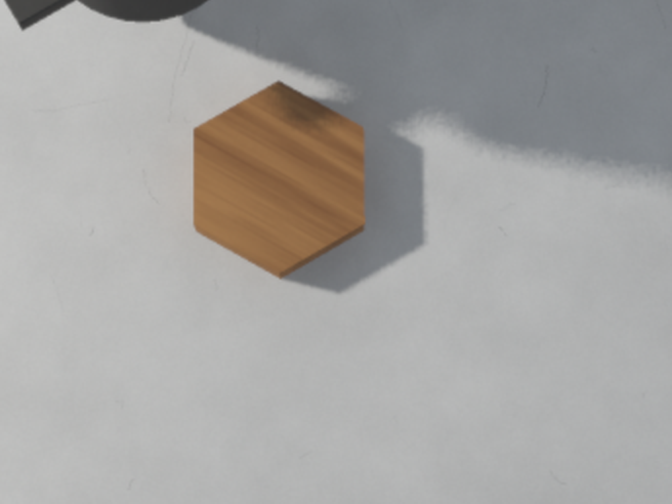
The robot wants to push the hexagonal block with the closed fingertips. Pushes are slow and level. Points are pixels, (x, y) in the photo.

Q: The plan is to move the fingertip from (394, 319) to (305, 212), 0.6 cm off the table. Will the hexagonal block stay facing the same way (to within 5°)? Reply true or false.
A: true
